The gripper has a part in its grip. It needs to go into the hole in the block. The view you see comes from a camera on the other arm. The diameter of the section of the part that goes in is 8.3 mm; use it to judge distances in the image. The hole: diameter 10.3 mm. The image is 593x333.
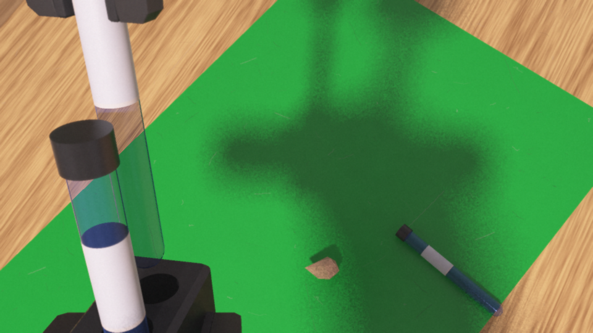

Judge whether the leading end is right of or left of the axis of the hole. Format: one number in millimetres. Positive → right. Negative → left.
-1
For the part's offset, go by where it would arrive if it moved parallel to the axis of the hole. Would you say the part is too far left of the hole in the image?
Yes
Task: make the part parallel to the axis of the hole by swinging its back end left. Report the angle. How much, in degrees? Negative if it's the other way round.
0
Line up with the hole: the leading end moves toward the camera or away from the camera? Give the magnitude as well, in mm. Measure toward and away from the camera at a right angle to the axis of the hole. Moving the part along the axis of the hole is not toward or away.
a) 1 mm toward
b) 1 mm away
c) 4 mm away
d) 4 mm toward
d
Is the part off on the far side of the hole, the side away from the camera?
Yes
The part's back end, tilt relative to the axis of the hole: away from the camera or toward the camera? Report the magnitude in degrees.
0°
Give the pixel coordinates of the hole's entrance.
(155, 288)
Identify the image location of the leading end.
(148, 264)
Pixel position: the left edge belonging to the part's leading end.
(139, 266)
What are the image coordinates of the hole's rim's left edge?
(131, 293)
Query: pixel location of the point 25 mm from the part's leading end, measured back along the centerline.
(129, 164)
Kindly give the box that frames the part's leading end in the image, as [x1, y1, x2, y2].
[139, 258, 156, 269]
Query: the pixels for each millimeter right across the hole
4.7
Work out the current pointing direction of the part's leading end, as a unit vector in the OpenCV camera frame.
[0.03, 0.88, 0.47]
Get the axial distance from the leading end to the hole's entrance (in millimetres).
4 mm
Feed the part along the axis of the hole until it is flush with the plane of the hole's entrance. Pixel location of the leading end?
(150, 278)
